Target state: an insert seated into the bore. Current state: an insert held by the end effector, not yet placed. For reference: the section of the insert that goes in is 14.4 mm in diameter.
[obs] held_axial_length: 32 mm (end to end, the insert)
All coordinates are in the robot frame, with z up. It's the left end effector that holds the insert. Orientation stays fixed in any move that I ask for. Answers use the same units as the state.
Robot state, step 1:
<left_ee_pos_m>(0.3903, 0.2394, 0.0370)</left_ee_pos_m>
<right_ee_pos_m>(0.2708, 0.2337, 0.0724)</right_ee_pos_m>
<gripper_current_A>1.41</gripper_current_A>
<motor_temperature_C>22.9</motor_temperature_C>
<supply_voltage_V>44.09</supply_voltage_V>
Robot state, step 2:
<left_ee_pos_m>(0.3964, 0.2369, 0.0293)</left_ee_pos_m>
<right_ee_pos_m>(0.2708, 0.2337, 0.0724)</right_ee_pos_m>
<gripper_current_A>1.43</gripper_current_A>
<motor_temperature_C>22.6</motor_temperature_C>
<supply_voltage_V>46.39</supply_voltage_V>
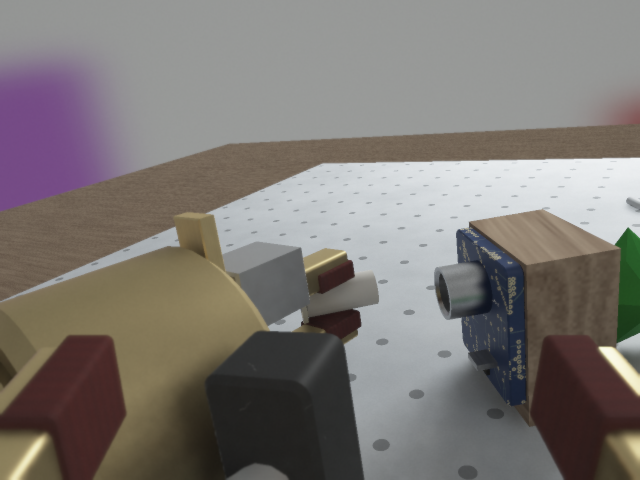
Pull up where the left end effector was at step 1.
(0.3903, 0.2394, 0.0370)
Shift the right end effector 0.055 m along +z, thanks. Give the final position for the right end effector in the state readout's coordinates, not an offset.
(0.2708, 0.2337, 0.1274)
